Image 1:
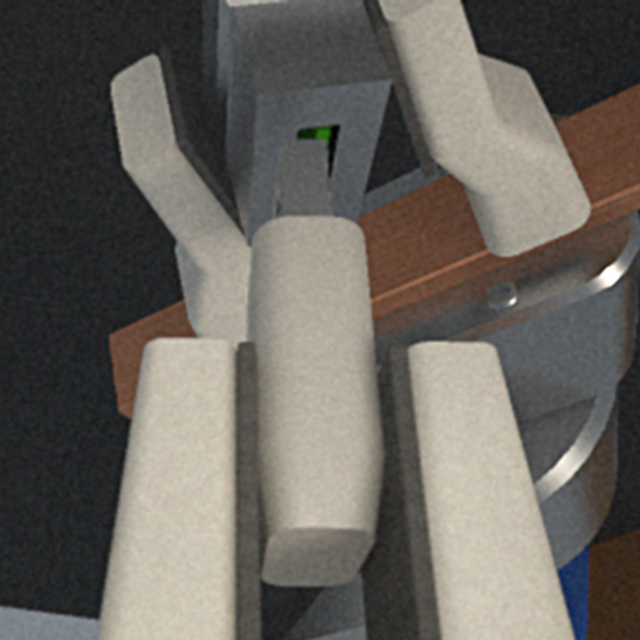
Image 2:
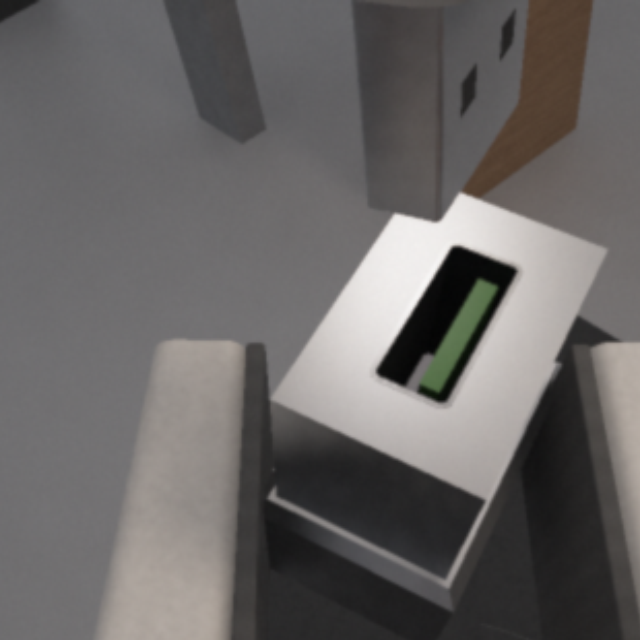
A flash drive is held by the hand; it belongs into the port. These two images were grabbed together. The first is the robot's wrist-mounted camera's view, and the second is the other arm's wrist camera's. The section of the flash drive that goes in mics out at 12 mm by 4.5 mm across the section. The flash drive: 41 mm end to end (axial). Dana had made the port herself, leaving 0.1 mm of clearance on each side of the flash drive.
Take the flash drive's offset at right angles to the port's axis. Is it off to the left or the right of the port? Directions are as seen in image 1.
left

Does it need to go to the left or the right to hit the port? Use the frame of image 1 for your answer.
right

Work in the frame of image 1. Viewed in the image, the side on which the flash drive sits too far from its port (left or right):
Left

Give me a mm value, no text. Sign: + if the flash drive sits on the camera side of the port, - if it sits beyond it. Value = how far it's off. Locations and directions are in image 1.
6

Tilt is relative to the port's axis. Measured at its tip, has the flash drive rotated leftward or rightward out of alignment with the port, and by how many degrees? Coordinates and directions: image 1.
Rightward, 9°

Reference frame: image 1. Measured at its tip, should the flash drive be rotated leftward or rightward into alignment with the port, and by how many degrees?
Leftward, 9°

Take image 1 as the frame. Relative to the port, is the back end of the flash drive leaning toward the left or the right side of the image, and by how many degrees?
Toward the left side, 9 degrees

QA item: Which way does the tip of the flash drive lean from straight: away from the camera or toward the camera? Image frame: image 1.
The tip leans 4° away from the camera.

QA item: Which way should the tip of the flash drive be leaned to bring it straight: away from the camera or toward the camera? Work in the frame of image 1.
The tip should be leaned 4° toward the camera.

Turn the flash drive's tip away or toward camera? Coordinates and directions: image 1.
toward
